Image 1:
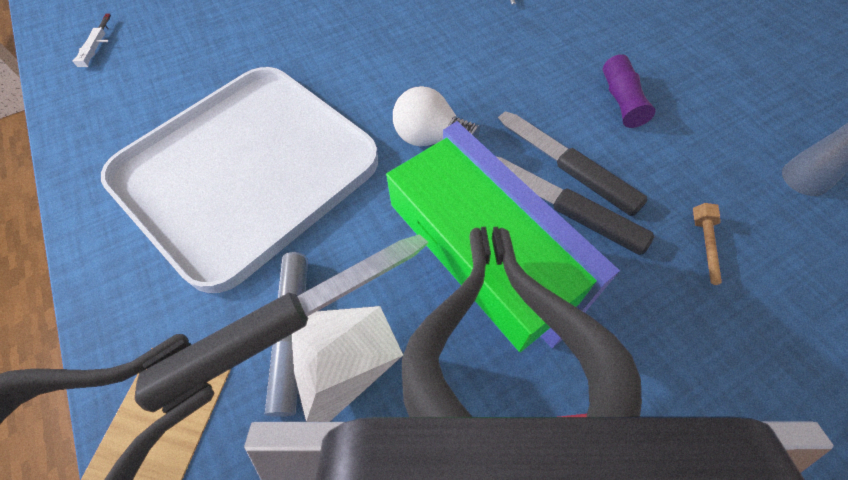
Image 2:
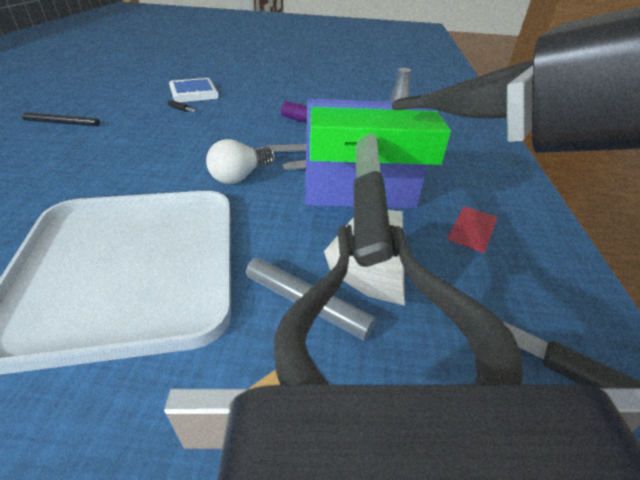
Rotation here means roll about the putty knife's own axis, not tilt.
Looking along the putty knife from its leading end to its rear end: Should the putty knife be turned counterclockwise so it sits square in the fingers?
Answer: yes
